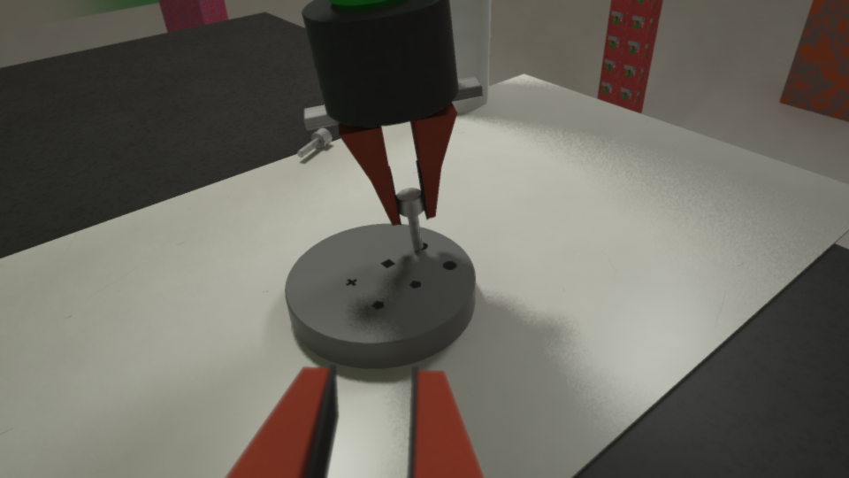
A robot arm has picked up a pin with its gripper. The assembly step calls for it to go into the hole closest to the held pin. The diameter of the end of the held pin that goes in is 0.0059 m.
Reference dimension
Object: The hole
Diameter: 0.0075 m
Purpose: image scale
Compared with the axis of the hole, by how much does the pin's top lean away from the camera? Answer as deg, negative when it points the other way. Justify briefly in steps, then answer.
If it were straight, the pin would be seen about 54° from end-on
It's seen about 54° from end-on
Its top leans 54 - 54 = 0°
Answer: 0

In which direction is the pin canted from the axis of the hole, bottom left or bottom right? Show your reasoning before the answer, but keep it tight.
Bottom at (418, 247)
30 mm back along its center line: (410, 204)
If it were straight, that would be at (415, 203)
The difference has a component of 5.4 px left
At about 1.83 px/mm, that's 5.4 / 1.83 = 3.0 mm
Its top leans asin(3.0 / 30) = 6° that way, so its bottom points right
Answer: Right

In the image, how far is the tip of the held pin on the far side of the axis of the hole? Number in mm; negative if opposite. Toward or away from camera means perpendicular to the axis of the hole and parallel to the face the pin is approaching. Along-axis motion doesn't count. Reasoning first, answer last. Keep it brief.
Bottom at (418, 247), hole at (421, 246)
Gap along the axis ≈ 1.8 mm
Pushed straight in, it lands at (418, 250)
Its miss has a component of 3.7 px towards the camera
Scale that way ≈ 1.02 px/mm
Offset = 3.7 / 1.02 = 3.6 mm
Answer: -3.6

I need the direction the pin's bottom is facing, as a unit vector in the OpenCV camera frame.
[0.13, 0.80, 0.58]

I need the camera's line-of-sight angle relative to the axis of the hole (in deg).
54 degrees

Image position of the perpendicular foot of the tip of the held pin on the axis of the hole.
(421, 243)
